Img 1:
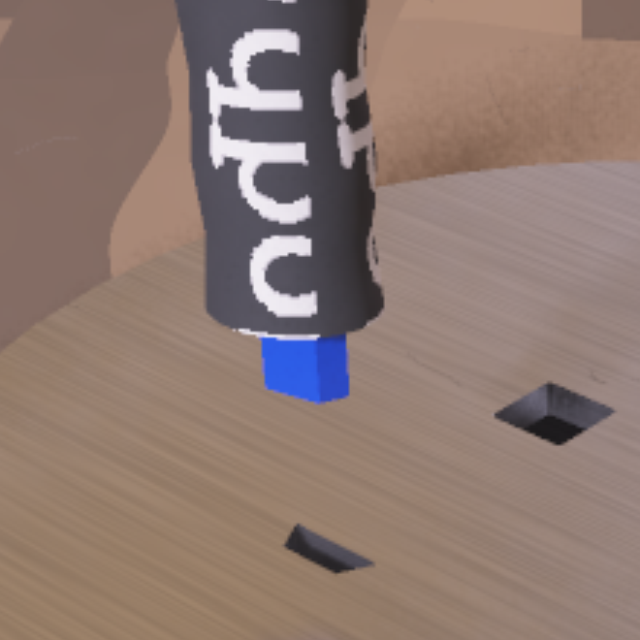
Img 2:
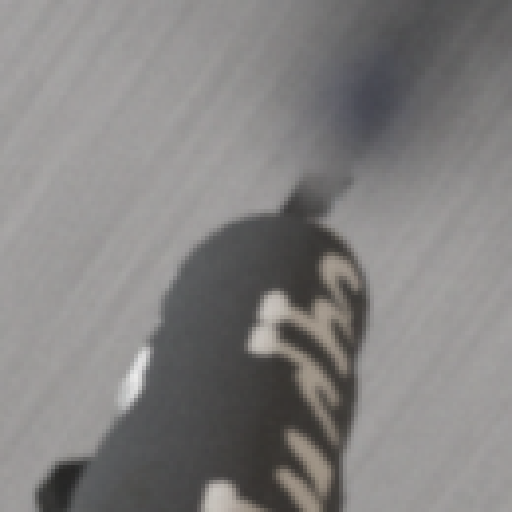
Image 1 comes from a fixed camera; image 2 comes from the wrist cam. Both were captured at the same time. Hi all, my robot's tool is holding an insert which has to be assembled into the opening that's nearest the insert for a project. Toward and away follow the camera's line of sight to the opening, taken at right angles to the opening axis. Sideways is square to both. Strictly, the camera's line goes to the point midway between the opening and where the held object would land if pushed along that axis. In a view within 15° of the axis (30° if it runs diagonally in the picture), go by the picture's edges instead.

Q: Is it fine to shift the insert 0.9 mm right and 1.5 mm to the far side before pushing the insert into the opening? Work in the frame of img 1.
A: Not yet. That move goes the wrong way. Swing the insert's tail end 5 deg to the near side, pivoting on its tip. Twist it 7 deg clockwise, as seen from its tail end. Move the insert 0.9 mm right and 1.5 mm to the near side. Then guide it straight in.
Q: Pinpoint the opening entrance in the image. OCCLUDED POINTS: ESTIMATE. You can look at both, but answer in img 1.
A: [322, 551]
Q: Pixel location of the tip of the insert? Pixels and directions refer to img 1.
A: [301, 391]
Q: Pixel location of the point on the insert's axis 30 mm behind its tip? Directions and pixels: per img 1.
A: [278, 94]
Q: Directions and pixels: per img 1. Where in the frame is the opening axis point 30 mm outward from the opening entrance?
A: [303, 292]
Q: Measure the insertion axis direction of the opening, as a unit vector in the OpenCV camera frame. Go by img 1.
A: [-0.01, 0.81, 0.58]
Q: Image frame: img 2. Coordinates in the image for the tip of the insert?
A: [276, 277]
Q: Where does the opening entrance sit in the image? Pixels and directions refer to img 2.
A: [302, 213]
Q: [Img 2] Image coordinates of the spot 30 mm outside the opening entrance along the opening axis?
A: [231, 351]
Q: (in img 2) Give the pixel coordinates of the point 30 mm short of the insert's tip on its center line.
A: [227, 447]
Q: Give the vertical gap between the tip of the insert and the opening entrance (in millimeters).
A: 18.4 mm
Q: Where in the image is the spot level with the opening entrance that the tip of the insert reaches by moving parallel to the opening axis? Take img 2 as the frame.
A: [315, 201]
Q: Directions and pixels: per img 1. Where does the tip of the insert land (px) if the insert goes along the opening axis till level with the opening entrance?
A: [313, 544]
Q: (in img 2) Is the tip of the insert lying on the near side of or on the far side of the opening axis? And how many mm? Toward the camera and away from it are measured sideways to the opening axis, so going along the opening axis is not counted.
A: near side, 1.7 mm
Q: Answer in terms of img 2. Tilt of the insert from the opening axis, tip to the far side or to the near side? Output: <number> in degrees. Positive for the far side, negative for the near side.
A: 3
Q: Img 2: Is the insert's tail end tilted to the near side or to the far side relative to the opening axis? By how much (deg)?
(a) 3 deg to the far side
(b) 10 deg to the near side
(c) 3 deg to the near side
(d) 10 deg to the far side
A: c
